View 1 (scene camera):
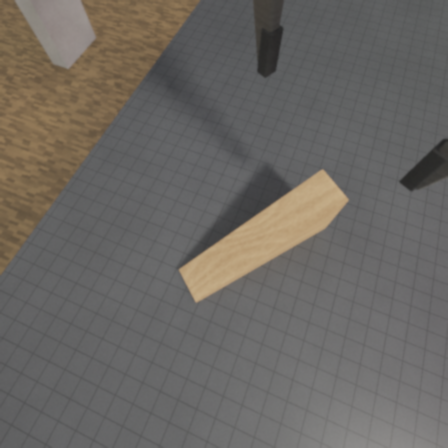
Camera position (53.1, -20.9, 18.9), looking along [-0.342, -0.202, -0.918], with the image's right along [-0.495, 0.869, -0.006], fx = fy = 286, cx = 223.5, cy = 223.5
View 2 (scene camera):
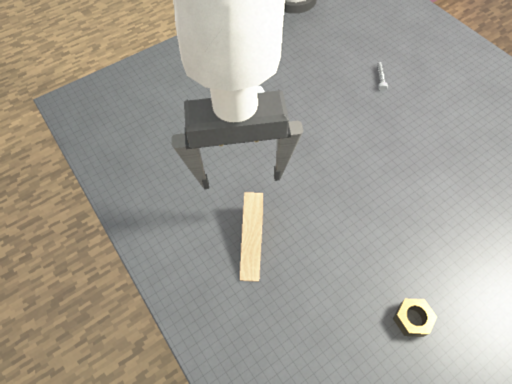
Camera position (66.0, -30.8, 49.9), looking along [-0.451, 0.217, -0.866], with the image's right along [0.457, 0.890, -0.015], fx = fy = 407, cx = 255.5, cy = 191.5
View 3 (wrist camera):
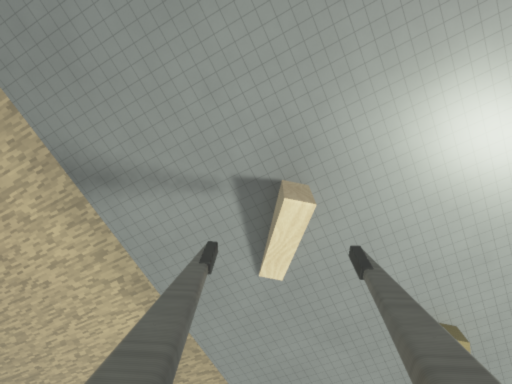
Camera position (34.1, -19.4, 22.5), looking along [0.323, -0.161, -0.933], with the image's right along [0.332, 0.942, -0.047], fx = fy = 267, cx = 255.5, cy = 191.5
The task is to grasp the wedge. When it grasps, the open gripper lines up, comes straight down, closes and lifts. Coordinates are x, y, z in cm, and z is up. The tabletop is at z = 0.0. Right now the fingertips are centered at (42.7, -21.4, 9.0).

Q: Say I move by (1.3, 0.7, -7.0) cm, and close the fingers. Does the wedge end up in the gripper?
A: Yes
